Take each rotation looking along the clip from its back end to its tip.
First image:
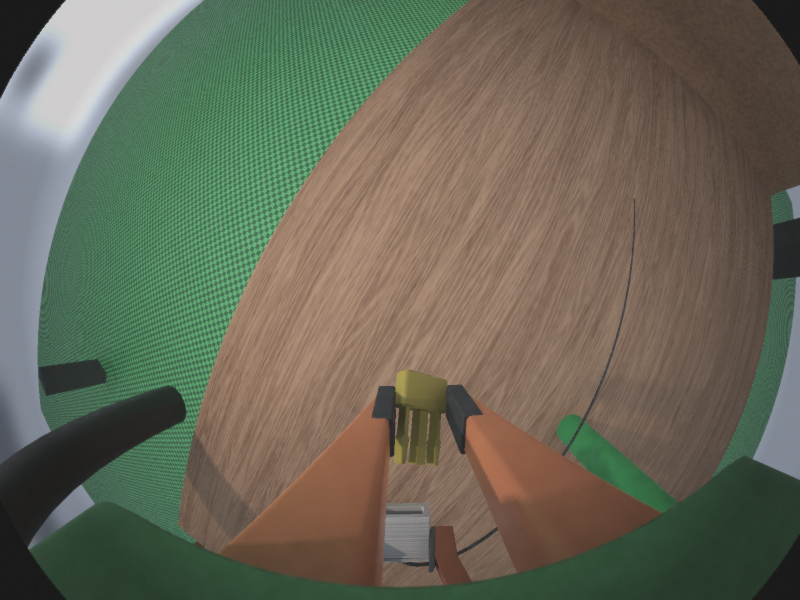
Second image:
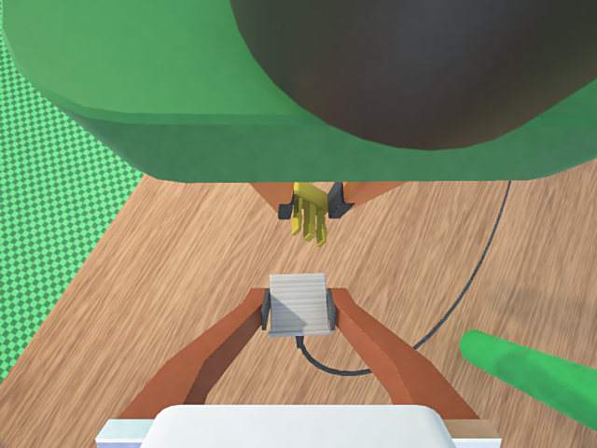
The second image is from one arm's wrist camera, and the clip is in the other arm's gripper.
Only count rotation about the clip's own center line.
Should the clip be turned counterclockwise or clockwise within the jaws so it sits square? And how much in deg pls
32 deg clockwise
